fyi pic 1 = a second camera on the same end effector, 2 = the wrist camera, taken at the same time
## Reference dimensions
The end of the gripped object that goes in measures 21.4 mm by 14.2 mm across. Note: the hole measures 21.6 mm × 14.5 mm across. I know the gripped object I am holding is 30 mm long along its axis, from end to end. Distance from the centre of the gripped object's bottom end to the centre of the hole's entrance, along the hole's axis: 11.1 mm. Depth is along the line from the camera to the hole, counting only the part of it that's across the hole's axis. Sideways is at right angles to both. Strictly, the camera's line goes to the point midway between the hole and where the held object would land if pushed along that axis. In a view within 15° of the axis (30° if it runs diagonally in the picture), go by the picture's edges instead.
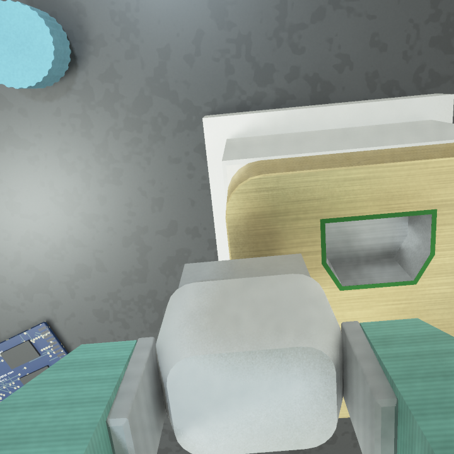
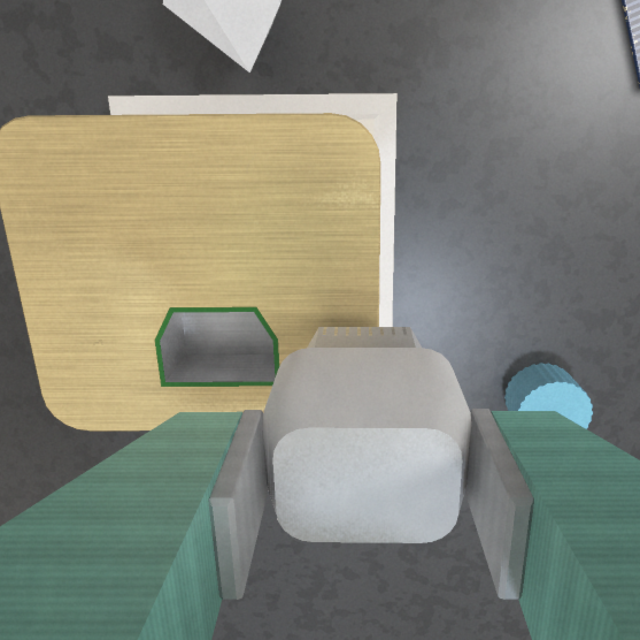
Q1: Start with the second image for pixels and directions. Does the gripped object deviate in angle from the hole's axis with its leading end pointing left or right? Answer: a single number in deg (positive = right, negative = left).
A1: 1
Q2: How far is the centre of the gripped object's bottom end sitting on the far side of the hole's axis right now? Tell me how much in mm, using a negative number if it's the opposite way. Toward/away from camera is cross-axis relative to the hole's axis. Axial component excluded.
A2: -10.1
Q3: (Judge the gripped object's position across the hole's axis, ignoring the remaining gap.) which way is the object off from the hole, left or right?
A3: right
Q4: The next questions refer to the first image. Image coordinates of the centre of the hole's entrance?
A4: (378, 251)
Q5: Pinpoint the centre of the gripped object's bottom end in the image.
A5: (246, 293)
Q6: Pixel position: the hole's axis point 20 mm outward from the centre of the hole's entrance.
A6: (414, 295)
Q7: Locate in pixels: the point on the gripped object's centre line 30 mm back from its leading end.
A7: (253, 401)
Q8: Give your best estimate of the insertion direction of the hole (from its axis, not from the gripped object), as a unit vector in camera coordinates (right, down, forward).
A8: [0.01, -0.31, 0.95]
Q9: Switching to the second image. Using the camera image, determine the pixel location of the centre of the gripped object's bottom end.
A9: (364, 365)
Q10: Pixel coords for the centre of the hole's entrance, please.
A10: (217, 347)
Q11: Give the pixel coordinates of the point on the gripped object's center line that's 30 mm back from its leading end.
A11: (367, 485)
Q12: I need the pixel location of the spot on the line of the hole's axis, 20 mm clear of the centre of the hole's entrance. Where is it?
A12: (182, 401)
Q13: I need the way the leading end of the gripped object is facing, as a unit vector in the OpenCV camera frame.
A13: [0.02, -0.31, 0.95]
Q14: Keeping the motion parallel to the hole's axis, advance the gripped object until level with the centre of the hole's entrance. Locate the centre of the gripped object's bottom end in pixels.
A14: (363, 339)
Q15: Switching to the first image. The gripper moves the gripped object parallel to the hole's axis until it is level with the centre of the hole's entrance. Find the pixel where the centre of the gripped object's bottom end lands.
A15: (245, 269)
